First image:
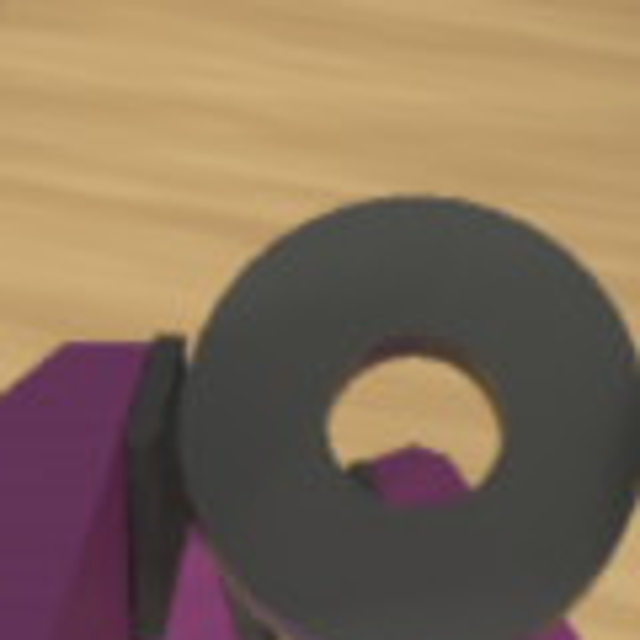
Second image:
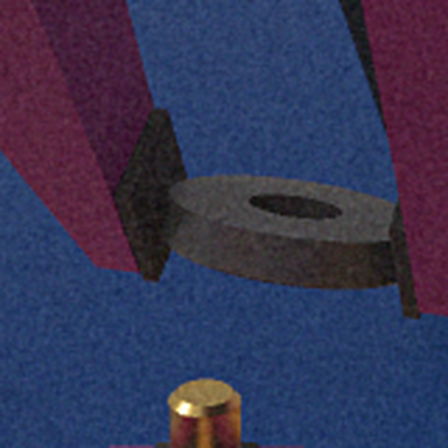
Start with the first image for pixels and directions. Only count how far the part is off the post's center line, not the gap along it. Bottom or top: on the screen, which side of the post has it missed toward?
top
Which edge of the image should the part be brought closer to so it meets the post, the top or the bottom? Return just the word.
bottom
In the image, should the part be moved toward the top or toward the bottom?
Bottom
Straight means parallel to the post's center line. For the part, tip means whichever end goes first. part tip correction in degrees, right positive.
4
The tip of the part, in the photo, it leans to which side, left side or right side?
left
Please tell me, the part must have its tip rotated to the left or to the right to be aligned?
To the right.
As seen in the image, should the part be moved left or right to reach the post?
Left
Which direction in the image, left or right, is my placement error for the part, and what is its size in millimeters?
Right, 8.9 mm
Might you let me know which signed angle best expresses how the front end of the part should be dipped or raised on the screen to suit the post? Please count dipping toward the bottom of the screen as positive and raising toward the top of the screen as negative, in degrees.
-10°
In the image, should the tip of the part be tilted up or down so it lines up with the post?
up
